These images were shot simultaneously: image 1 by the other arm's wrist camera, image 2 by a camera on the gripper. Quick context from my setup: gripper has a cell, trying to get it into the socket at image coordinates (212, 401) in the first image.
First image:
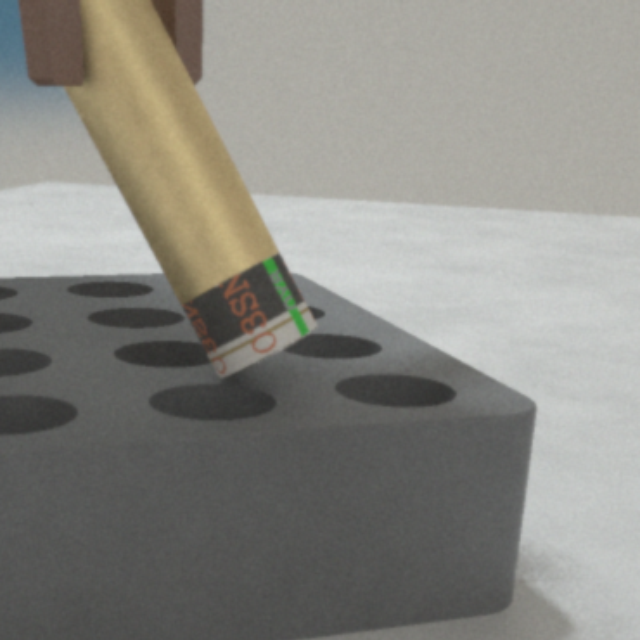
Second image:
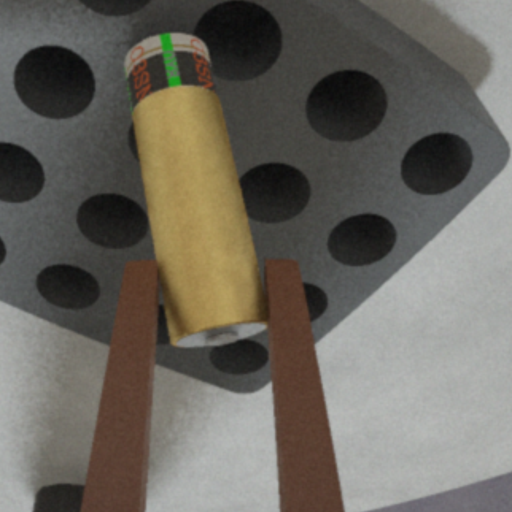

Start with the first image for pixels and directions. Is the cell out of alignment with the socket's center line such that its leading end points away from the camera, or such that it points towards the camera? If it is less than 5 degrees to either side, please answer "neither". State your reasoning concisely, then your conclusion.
If it were straight, the cell would be seen about 76° from end-on
It's seen about 87° from end-on
Its back end leans 87 - 76 = 11° away from the camera, so its leading end points towards the camera
Answer: towards

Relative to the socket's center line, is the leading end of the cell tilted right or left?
right

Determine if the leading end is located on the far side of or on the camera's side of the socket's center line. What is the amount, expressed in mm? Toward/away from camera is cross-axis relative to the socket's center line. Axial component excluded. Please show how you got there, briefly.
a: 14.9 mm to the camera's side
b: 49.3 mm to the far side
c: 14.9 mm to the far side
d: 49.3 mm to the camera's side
The first image: leading end at (269, 353), socket at (212, 401)
The second image: leading end at (165, 58), socket at (237, 41)
Let g be the gap along the axis, d the offset away from the first image's camera, and s the offset to the right in the first image
s ≈ 10.3 mm
In the first image it looks 9.2 mm out along the axis: 0.96 g + 0.28 d - 0.01 s = 9.2
In the second image it looks -18.1 mm across the axis (right is positive): -0.8 d - 0.6 s = -18.1
Solving: g = 5.3 mm, d = 14.9 mm
Answer: c
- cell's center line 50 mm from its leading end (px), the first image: (140, 107)
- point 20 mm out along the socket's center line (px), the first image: (213, 289)
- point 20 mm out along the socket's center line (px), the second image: (240, 77)
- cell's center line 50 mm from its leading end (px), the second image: (203, 246)
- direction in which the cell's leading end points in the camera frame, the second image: [-0.18, -0.91, 0.38]
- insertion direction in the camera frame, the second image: [0.04, -0.62, 0.78]
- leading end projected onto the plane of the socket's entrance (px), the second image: (167, 49)
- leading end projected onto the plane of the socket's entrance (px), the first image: (268, 380)
